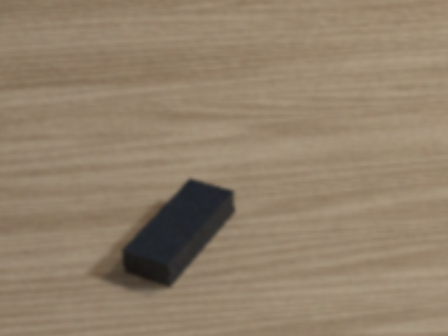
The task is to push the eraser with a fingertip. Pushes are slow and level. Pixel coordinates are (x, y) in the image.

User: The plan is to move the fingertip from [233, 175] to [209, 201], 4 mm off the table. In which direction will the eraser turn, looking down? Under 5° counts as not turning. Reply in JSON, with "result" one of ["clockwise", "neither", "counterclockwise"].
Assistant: {"result": "neither"}
